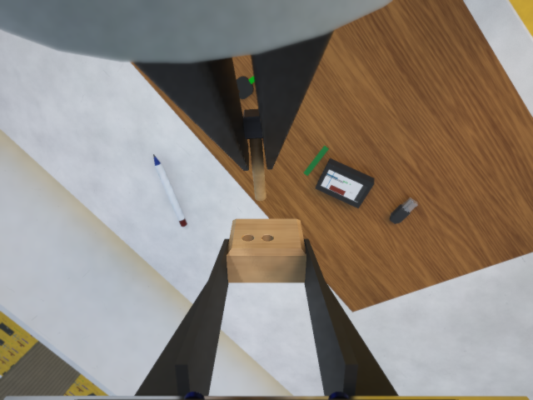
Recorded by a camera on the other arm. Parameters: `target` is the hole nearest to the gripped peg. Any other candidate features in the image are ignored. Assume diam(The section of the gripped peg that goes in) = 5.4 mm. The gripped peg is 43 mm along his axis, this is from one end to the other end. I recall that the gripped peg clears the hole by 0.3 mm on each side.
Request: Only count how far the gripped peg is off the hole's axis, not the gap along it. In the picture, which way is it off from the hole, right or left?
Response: left
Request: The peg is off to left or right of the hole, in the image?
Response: Left
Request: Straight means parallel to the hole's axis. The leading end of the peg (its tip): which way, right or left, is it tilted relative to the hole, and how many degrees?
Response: Right, 3°
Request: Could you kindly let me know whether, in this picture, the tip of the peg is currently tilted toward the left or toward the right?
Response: The tip is tilted toward the right.
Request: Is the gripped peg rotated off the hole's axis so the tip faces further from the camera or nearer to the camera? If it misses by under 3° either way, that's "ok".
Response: Further
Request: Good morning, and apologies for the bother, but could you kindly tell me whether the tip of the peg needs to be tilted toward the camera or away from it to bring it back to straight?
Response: Toward
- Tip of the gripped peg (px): [260, 197]
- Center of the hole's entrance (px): [267, 237]
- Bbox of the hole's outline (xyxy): [261, 234, 273, 240]
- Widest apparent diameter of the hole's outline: 11 px
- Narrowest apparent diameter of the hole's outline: 6 px
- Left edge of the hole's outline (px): [261, 237]
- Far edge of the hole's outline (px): [267, 234]
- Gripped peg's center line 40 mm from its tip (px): [253, 119]
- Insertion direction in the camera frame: [0.00, 0.89, 0.46]
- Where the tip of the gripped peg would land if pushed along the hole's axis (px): [261, 237]
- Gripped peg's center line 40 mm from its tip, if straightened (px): [259, 113]
